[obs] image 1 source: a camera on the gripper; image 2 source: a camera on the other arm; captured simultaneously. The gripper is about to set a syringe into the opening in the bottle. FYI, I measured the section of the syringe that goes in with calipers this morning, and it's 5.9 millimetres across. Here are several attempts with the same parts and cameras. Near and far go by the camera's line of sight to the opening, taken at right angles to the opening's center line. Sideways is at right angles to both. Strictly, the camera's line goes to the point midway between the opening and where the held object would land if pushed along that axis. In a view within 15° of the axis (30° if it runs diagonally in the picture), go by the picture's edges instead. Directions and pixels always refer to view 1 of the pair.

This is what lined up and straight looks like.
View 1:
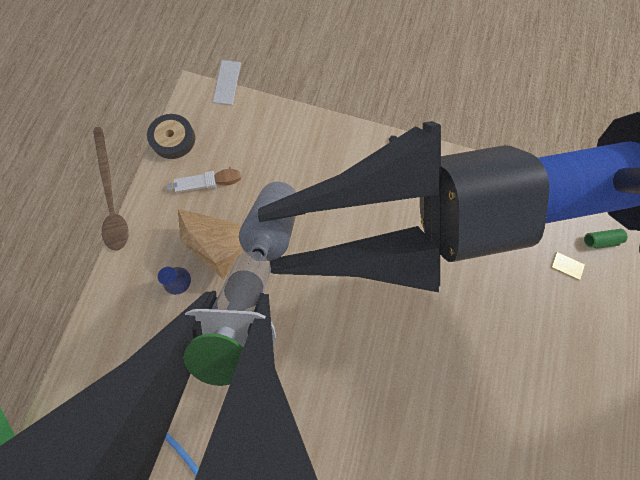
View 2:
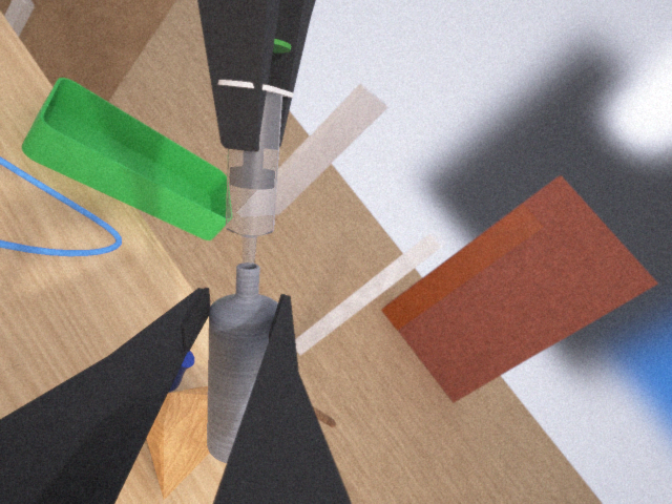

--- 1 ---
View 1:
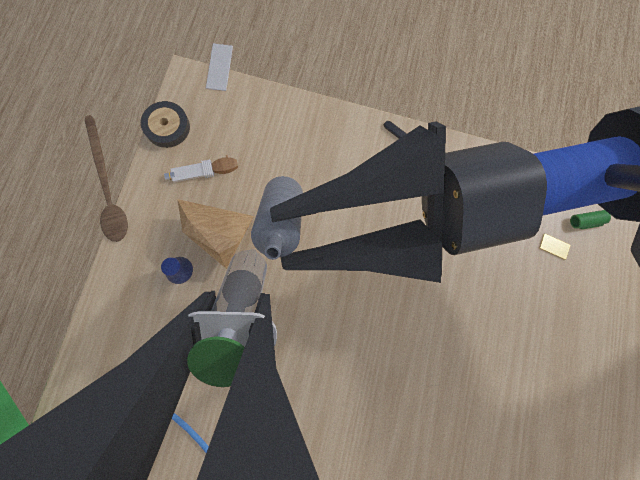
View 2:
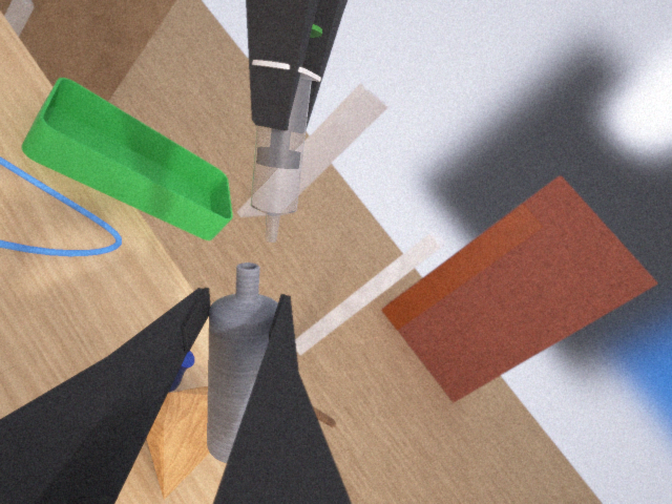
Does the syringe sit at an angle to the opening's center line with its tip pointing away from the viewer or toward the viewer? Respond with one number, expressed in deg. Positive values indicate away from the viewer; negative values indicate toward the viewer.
2
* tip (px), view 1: (252, 252)
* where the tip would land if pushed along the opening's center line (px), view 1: (254, 244)
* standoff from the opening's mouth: 9 mm

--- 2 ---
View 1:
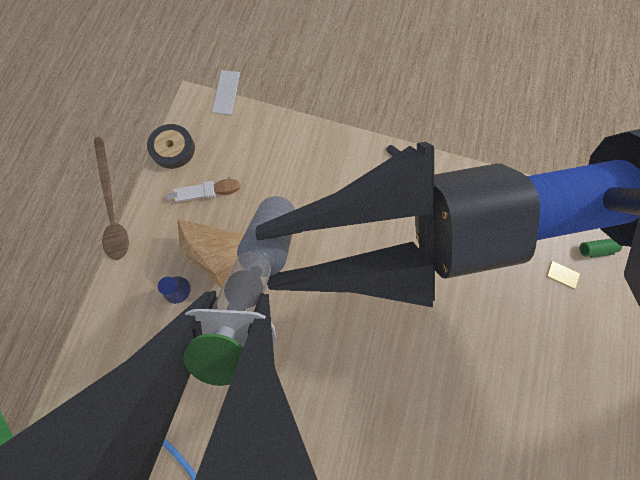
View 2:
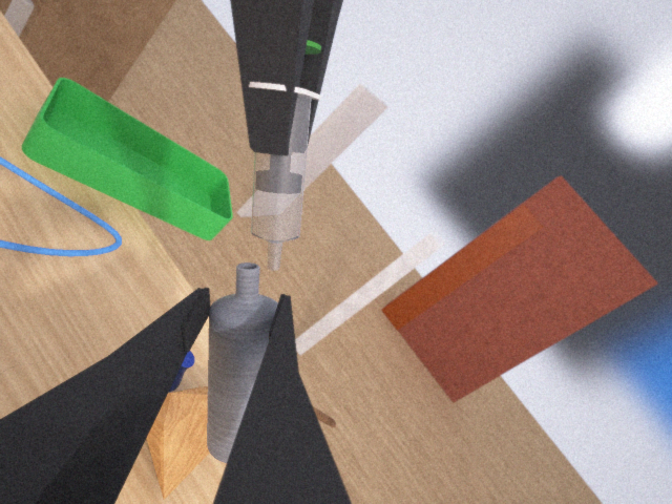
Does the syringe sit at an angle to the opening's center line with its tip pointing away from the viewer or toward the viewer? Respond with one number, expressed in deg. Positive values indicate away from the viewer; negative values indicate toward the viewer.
0
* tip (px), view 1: (257, 255)
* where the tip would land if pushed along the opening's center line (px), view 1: (258, 253)
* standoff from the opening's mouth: 2 mm

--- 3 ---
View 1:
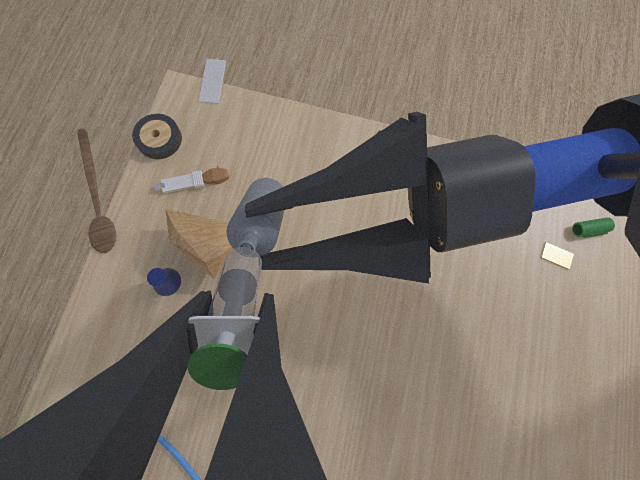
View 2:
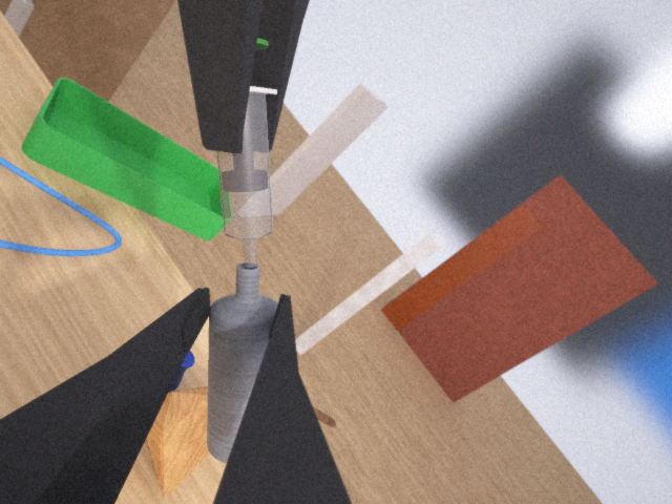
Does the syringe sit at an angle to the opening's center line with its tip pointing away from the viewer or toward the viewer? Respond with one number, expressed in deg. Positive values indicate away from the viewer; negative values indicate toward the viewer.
-4
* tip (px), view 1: (246, 247)
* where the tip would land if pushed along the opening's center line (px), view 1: (246, 247)
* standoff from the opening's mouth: 1 mm
